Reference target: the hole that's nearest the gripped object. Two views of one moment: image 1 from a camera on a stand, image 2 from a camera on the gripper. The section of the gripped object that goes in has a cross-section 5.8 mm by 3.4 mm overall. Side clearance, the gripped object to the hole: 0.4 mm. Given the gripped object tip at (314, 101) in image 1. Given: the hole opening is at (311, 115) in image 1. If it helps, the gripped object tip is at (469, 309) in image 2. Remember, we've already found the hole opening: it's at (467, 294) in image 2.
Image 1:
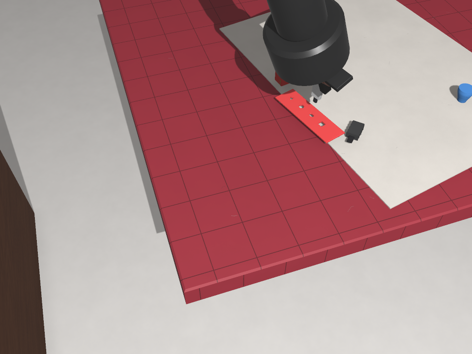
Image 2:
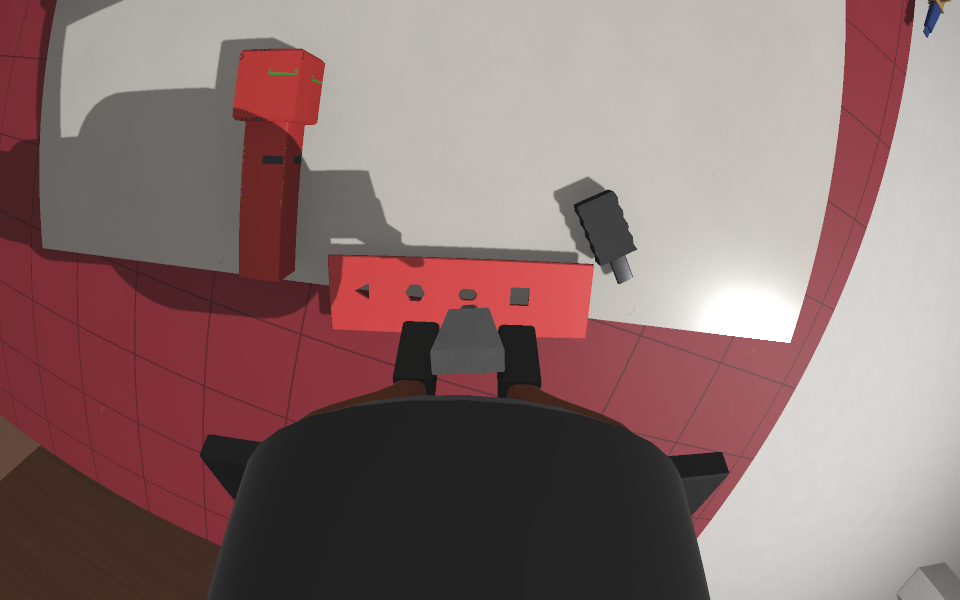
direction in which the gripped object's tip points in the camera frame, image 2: [-0.02, -0.23, 0.97]
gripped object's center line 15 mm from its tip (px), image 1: (317, 91)
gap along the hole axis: 0.0213 m

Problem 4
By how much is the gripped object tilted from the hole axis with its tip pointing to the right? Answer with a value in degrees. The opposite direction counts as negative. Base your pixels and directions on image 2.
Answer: 0
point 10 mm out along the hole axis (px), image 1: (312, 108)

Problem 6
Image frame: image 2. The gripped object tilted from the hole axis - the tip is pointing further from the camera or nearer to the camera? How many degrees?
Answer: 5 degrees further

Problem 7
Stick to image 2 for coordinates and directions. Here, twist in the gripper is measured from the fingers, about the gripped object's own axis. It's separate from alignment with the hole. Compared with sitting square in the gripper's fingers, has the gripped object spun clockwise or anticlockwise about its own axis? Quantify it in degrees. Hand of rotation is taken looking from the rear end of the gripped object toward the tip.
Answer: 5 degrees anticlockwise

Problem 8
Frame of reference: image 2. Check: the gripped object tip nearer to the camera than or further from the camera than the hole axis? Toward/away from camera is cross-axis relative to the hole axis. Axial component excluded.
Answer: nearer
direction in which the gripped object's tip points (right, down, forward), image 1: [-0.06, 0.67, 0.74]
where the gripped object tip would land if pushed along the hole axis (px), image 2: (469, 290)
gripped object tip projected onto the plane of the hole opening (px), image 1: (312, 114)
